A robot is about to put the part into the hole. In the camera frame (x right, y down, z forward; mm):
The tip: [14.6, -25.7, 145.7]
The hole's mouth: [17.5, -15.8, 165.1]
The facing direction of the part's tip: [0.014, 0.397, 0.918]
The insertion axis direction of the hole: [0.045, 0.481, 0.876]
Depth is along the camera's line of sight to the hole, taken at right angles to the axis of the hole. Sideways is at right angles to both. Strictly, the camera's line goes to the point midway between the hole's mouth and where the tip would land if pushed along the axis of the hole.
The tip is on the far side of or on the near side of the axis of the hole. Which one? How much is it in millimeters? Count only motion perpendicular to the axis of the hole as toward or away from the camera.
Near side, 1 mm

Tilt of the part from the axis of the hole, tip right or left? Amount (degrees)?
Left, 2°

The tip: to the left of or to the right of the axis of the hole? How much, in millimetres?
Left, 2 mm

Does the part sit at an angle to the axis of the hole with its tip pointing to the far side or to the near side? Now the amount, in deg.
Far side, 5°
